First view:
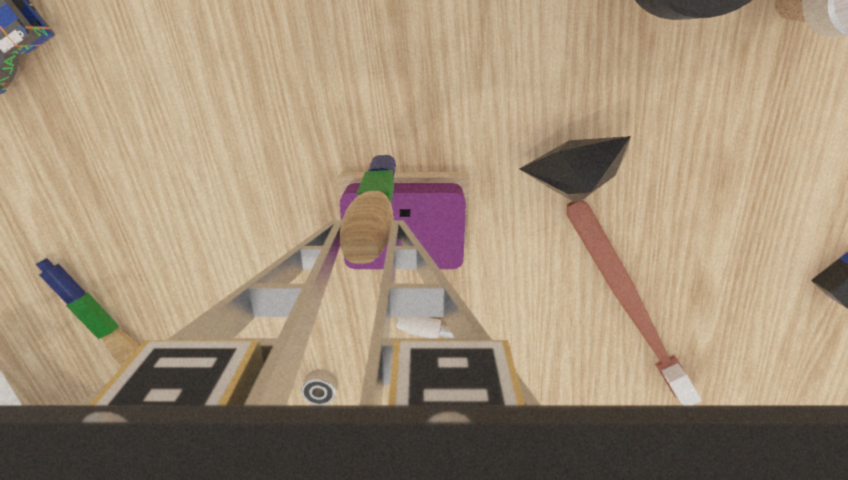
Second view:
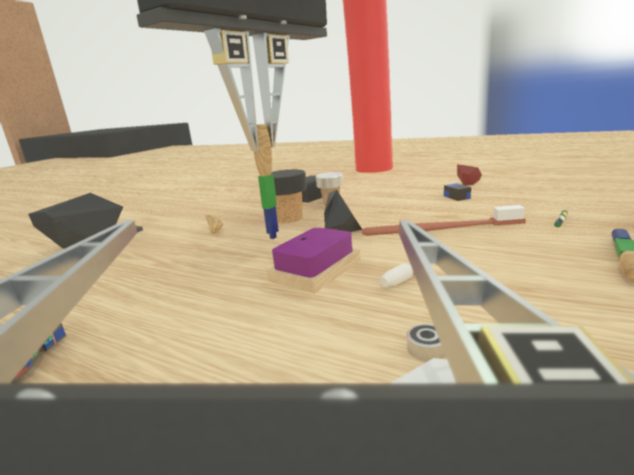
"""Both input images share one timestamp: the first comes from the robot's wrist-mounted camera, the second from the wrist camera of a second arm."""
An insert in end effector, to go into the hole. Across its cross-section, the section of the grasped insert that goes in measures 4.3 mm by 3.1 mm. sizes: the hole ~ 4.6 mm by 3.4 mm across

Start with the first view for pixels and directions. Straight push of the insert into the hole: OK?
Not yet. Twist the insert 3° clockwise, as seen from its back end. Shift the insert 11.9 mm right and 19.4 mm to the far side. Then slide it straight in.
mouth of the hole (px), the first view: (405, 213)
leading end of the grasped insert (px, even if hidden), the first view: (384, 161)
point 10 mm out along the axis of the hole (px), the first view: (404, 222)
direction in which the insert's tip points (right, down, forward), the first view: [-0.01, -0.42, 0.91]
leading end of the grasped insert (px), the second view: (273, 238)
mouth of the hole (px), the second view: (303, 239)
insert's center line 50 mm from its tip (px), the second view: (264, 168)
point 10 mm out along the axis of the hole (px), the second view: (302, 225)
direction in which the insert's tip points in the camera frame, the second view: [0.08, 0.94, 0.33]
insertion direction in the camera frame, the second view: [0.09, 0.94, 0.34]
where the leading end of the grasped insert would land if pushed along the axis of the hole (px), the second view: (273, 238)
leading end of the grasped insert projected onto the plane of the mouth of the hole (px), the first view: (384, 161)
